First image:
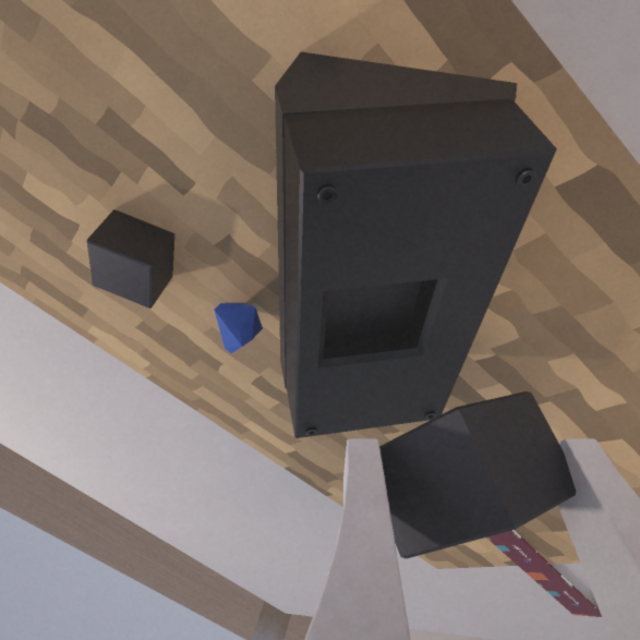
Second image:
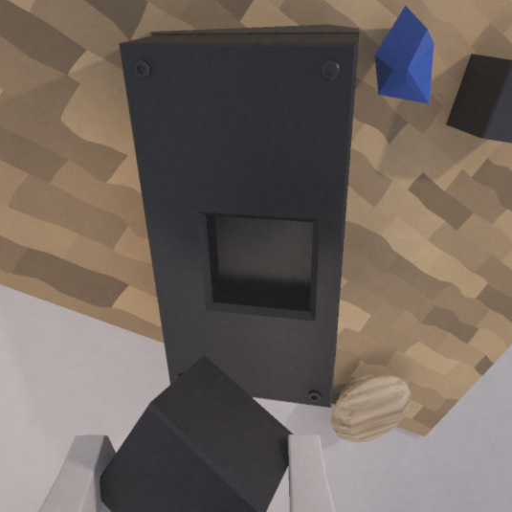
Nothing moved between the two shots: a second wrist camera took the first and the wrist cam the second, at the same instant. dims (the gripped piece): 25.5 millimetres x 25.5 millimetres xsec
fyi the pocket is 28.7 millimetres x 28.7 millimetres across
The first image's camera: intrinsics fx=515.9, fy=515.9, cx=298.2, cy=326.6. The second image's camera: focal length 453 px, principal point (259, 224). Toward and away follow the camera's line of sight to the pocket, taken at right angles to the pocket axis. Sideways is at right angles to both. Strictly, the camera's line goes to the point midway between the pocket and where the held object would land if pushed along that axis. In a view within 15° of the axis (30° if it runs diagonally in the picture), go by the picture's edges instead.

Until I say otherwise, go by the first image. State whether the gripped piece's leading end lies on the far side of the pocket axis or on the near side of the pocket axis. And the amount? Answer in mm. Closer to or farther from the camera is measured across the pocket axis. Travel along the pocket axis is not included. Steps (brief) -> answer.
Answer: The first image: leading end at (444, 422), pocket at (378, 326)
The second image: leading end at (221, 433), pocket at (258, 268)
Let g be the gap along the axis, d the offset away from the first image's camera, and s the offset to the right in the first image
s ≈ 6.8 mm
In the first image it looks 22.3 mm out along the axis: 0.79 g + 0.61 d - 0.02 s = 22.3
In the second image it looks 35.9 mm out along the axis: 0.56 g - 0.65 d + 0.51 s = 35.9
Solving: g = 40.2 mm, d = -15.3 mm
=> 15.3 mm to the near side
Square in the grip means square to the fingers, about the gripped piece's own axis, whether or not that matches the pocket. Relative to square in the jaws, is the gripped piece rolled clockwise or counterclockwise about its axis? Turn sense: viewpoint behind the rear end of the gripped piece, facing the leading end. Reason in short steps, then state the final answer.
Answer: Across its leading end, its midline runs from (403, 443) to (493, 398)
Square in the fingers, that would run from (430, 434) to (462, 408)
So it's rolled about 36° clockwise
=> clockwise
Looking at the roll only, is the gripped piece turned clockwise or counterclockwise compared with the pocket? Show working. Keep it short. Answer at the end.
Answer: Across its leading end, its midline runs from (403, 443) to (493, 398)
Matched to the pocket, that would run from (425, 435) to (468, 406)
So it's rolled about 30° clockwise
=> clockwise
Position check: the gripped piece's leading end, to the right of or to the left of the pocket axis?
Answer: right
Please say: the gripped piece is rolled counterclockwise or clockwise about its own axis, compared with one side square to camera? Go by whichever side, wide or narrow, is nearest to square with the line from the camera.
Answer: counterclockwise
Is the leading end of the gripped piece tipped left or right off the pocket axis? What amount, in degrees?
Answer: 4° left
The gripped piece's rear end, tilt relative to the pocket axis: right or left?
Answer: right
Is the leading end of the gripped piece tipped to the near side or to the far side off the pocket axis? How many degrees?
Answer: 20° to the near side
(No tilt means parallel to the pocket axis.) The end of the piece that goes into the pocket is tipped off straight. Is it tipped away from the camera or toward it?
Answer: toward
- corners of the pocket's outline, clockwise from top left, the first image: (329, 295), (440, 283), (418, 352), (323, 364)
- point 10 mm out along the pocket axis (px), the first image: (388, 355)
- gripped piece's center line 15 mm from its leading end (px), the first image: (479, 497)
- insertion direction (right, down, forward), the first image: [-0.16, -0.75, 0.64]
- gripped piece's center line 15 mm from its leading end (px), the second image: (185, 481)
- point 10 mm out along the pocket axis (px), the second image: (251, 289)
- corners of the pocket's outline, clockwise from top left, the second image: (203, 218), (312, 225), (309, 315), (211, 306)
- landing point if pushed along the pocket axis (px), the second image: (256, 317)
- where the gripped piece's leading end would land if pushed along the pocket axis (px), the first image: (390, 282)
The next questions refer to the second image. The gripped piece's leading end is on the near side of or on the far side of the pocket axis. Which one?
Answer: far side
